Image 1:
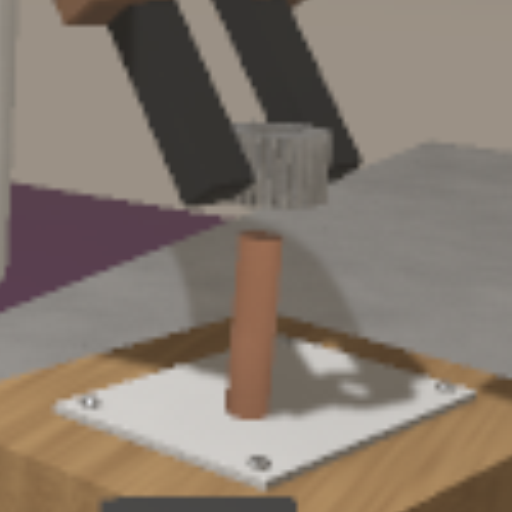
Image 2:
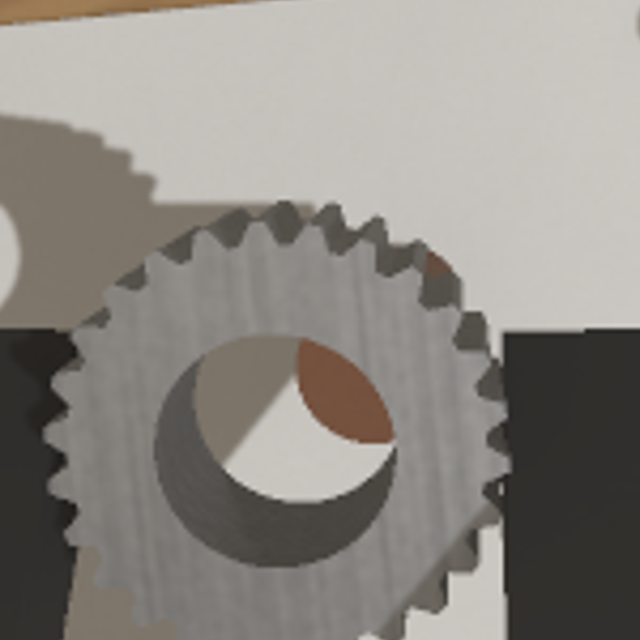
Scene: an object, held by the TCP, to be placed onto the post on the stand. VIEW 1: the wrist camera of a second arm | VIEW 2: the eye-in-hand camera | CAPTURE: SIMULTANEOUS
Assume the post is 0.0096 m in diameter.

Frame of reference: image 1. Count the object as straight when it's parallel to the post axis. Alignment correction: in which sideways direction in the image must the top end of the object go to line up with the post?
Right

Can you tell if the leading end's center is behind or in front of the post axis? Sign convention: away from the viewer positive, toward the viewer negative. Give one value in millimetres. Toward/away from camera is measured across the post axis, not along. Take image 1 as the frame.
+3.4

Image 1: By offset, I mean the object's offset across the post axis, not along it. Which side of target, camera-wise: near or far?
Far.

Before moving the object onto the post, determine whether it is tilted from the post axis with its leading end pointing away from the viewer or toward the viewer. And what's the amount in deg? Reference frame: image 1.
Away, 0.2 deg

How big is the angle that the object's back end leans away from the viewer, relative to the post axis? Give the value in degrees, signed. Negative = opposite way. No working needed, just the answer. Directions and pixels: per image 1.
-0.2
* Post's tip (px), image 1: (261, 235)
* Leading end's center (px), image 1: (272, 198)
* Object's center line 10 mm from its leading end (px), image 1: (274, 153)
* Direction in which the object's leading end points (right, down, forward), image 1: [-0.04, 0.99, 0.13]
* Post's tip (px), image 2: (372, 369)
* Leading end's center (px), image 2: (299, 400)
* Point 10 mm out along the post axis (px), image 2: (361, 393)
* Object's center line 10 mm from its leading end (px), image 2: (283, 433)
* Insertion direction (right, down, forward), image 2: [0.05, 0.14, 0.99]
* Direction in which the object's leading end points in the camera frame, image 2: [0.03, 0.12, 0.99]
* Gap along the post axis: 7.6 mm
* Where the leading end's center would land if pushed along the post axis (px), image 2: (312, 381)
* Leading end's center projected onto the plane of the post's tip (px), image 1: (269, 233)
